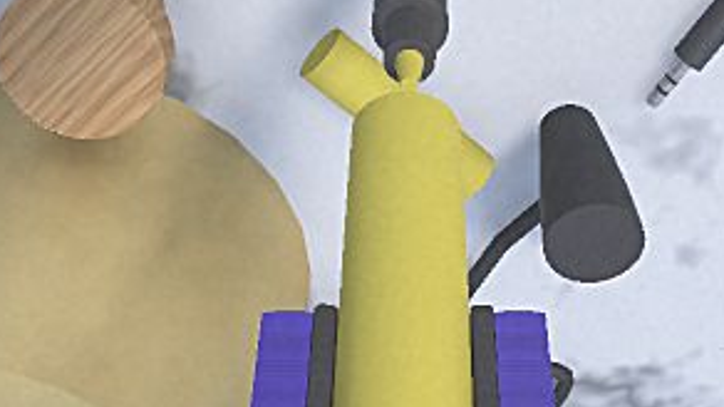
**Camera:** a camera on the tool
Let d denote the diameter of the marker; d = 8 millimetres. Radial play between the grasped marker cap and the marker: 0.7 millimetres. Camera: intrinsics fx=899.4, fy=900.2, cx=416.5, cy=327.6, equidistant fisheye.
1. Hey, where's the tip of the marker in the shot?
(408, 86)

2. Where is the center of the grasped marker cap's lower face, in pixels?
(406, 131)

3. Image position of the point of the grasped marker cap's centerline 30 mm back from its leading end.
(403, 332)

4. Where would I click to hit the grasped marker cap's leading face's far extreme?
(405, 170)

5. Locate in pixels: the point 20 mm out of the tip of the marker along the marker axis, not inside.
(407, 175)

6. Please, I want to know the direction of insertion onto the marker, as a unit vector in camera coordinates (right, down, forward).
[0.00, -0.72, 0.70]

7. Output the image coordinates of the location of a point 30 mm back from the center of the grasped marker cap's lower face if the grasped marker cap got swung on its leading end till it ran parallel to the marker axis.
(402, 303)

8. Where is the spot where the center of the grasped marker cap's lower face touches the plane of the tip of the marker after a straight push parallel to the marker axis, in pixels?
(407, 90)

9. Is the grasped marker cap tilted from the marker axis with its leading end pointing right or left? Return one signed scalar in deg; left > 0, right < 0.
0

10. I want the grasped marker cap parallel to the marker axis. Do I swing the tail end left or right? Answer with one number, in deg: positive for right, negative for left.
0

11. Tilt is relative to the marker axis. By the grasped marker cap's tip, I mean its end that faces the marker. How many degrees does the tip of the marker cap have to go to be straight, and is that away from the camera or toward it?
8°, away from the camera

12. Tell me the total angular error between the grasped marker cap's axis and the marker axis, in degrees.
8°
